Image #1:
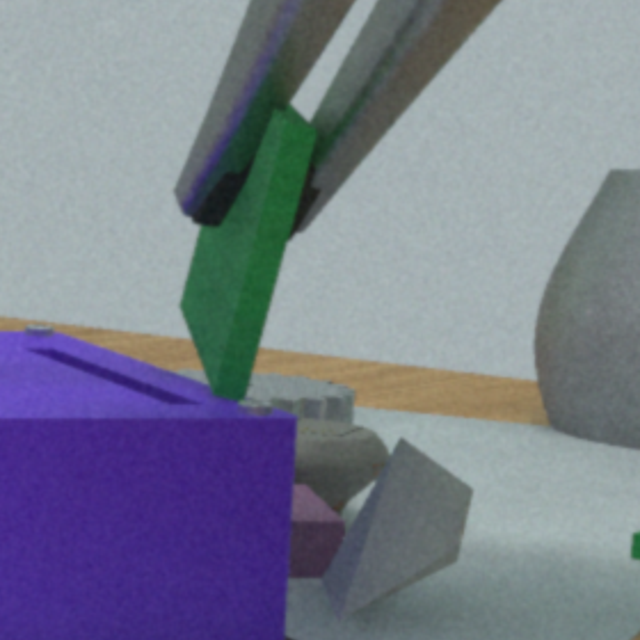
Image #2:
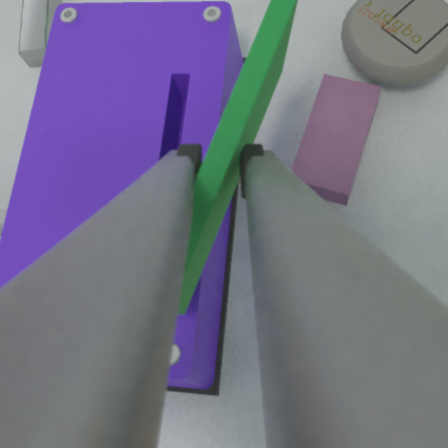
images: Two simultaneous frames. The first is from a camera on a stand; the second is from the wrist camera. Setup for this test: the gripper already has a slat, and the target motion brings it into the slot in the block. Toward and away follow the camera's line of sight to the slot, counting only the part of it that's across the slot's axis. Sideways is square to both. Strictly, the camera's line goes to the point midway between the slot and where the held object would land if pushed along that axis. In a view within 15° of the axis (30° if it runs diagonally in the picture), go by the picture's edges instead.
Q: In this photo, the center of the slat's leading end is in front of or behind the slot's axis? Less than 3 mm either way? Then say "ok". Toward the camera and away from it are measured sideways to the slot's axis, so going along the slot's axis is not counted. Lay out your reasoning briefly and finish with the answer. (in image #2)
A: Image #2: leading end at (226, 184), slot at (165, 184)
Image #1: leading end at (208, 351), slot at (106, 374)
Let g be the gap along the axis, d the offset away from image #2's camera, and s the offset to the right in image #2
s ≈ 14.5 mm
In image #2 it looks -8.4 mm out along the axis: 0.43 g + 0.9 d - 0.09 s = -8.4
In image #1 it looks 4.5 mm out along the axis: 0.99 g + 0.07 d + 0.1 s = 4.5
Solving: g = 3.8 mm, d = -9.7 mm
So: In front
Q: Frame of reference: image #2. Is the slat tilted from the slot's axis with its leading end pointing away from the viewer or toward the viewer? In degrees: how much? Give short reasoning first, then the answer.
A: If it were straight, the slat would be seen about 23° from end-on
It's seen about 12° from end-on
Its rear end leans 23 - 12 = 11° toward the viewer, so its leading end points away from the viewer
So: Away, 11°
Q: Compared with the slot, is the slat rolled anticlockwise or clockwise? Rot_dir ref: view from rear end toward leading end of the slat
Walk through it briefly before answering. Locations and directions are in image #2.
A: Across its leading end, its midline runs from (218, 181) to (235, 187)
Matched to the slot, that would run from (217, 183) to (236, 185)
So it's rolled about 17° clockwise
So: Clockwise
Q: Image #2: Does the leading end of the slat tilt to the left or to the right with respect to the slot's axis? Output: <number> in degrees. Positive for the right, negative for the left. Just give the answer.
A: -3
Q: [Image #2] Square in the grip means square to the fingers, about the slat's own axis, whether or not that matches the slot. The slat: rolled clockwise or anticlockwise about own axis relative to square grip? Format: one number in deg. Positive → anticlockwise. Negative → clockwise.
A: -22
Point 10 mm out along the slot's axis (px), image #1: (109, 312)
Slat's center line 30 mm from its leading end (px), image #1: (256, 174)
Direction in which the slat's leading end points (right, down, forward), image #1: [-0.25, 0.95, 0.19]
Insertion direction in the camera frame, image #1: [-0.05, 0.99, 0.11]
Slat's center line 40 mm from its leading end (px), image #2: (226, 141)
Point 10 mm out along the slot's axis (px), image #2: (155, 170)
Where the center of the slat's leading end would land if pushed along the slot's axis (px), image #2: (228, 189)
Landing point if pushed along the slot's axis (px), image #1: (207, 375)
